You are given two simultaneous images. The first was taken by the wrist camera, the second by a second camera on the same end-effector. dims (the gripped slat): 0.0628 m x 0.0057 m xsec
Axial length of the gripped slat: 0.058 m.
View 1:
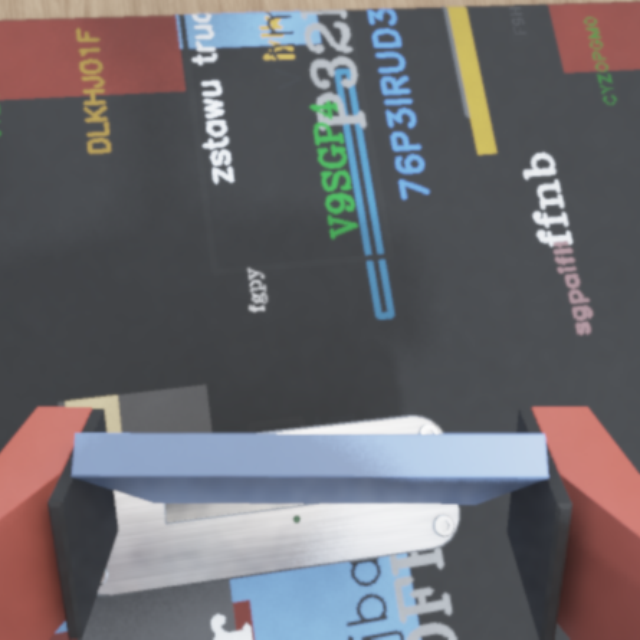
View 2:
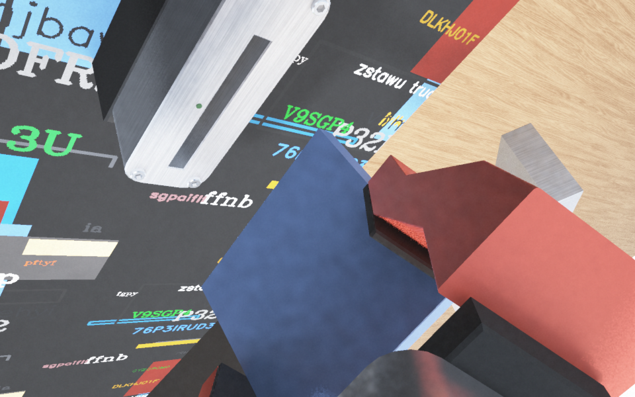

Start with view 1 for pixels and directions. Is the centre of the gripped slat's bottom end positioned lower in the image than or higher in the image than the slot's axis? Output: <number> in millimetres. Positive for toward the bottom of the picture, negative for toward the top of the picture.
1

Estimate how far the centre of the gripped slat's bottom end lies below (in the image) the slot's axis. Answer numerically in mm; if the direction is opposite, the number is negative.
1

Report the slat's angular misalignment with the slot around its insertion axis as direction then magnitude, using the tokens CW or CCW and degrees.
CW 8

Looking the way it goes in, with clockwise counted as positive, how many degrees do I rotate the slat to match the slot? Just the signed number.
-8

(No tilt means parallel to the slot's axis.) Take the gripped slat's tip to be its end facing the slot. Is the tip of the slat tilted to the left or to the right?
The tip is tilted to the right.

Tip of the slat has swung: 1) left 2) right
2

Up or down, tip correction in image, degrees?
Up 2°

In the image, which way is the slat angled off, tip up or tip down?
Tip down
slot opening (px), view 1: (293, 492)
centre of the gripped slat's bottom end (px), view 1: (314, 488)
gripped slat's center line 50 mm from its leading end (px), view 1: (309, 461)
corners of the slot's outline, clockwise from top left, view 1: (164, 496), (411, 464), (415, 489), (166, 522)
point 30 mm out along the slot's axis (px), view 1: (317, 488)
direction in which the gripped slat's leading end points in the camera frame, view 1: [0.03, 0.29, 0.96]
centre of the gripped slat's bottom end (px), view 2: (262, 213)
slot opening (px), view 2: (215, 109)
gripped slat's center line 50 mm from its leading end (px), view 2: (354, 352)
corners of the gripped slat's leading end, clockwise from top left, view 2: (318, 127), (331, 132), (215, 287), (200, 286)
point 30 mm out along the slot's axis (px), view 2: (239, 175)
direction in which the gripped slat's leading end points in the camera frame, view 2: [-0.50, -0.65, 0.57]
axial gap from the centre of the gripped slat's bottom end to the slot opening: 48 mm
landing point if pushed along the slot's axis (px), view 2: (220, 100)
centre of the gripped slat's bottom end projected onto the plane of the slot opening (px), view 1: (276, 496)
